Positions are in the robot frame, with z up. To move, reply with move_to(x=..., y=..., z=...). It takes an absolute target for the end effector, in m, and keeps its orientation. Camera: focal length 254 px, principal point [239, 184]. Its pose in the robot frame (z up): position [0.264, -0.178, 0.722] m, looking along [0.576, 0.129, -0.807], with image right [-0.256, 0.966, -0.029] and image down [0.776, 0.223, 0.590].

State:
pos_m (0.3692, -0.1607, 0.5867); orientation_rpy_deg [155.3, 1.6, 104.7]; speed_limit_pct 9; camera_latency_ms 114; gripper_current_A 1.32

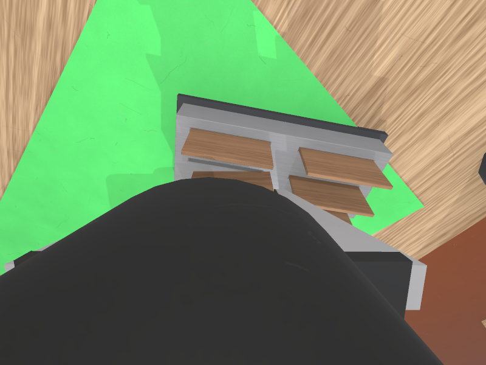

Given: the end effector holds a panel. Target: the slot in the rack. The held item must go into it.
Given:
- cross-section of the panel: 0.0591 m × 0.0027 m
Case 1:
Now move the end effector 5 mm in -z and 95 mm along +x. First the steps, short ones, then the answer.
Now at (0.3692, -0.1607, 0.5867)
Move by (0.0950, 0.0000, -0.0050)
x: 0.3692 + 0.0950 = 0.4642
y: -0.1607 + 0.0000 = -0.1607
z: 0.5867 - 0.0050 = 0.5817
Final answer: move_to(x=0.4642, y=-0.1607, z=0.5817)
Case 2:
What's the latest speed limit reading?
9%
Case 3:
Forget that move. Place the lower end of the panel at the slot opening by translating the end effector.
move_to(x=0.3695, y=-0.1659, z=0.5792)
